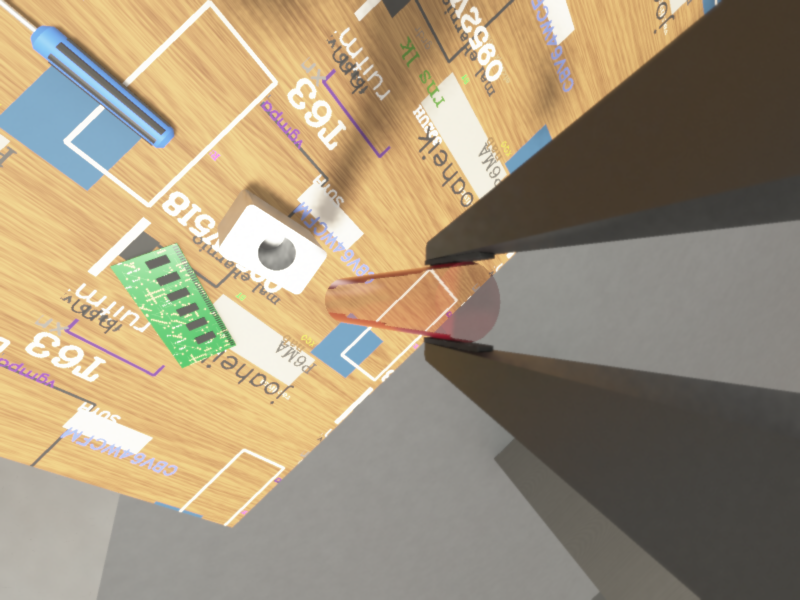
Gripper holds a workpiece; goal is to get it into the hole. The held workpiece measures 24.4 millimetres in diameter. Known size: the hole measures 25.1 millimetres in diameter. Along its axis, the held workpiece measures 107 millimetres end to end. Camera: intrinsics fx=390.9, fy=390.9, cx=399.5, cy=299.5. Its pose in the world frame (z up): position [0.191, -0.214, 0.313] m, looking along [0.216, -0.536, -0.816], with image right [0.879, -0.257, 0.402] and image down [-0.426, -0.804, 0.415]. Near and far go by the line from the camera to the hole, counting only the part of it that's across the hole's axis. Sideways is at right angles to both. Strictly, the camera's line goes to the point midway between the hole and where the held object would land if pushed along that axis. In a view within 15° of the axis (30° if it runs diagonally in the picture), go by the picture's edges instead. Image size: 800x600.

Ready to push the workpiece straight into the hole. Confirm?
Not yet. Tilt the workpiece's back end 14 degrees to the left and 20 degrees away from the viewer, pivoting on its tip. Move the workpiece 21.3 mm to the left and 14.7 mm toward the viewer. Then push it straight in.
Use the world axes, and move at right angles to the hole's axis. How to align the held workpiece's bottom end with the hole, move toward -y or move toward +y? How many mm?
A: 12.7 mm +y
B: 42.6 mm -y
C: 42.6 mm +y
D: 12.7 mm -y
A
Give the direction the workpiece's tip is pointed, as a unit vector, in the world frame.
[-0.22, -0.35, -0.91]
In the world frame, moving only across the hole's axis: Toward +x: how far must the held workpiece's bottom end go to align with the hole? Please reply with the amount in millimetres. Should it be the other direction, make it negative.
-22.5
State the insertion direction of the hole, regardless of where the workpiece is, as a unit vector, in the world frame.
[0.00, 0.00, -1.00]
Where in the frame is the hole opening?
(277,253)
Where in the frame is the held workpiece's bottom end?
(346,300)
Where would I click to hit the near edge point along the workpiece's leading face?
(334,283)
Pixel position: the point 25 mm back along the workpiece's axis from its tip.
(363,300)
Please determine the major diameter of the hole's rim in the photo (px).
39
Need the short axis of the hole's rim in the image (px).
36
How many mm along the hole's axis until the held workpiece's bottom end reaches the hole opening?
73.6 mm
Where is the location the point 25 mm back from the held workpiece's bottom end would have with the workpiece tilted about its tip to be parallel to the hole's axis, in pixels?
(360,321)
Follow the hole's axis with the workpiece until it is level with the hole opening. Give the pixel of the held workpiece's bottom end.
(315,256)
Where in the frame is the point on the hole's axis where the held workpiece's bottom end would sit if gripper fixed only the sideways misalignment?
(298,298)
